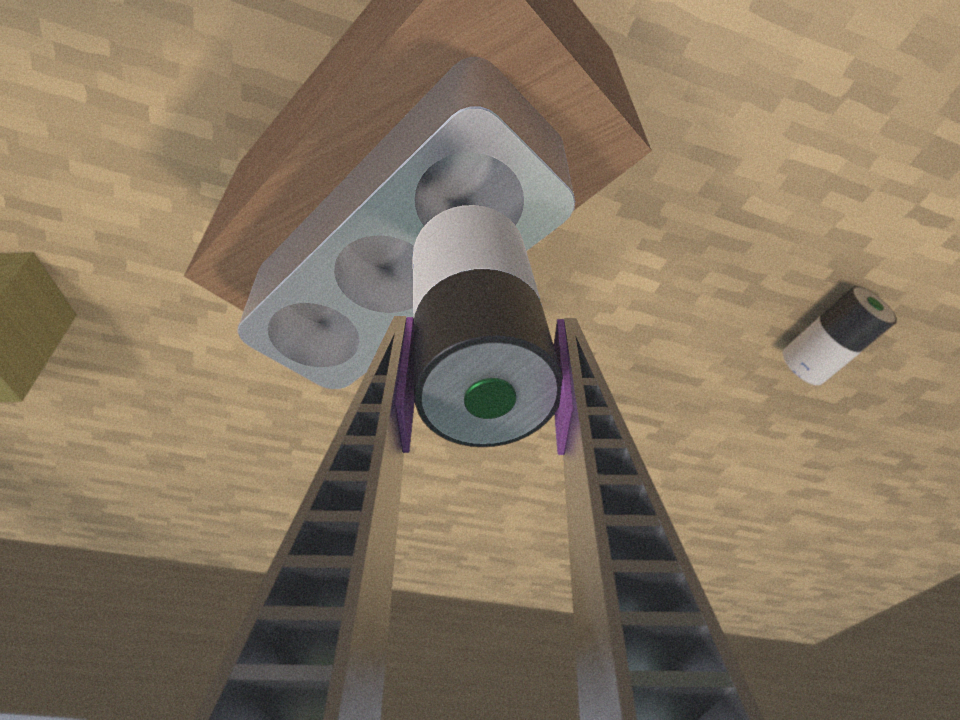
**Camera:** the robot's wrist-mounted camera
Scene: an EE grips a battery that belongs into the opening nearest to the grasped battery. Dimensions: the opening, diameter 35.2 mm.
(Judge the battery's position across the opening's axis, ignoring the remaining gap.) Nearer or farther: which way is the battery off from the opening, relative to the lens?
Farther
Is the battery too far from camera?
Yes
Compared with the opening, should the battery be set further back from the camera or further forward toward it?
Further forward
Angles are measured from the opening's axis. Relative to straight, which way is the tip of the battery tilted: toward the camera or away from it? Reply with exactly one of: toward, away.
away
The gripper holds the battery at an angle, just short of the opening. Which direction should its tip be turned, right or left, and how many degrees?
Right, 4 degrees
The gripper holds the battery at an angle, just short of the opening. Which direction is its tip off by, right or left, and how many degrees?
Left, 4 degrees
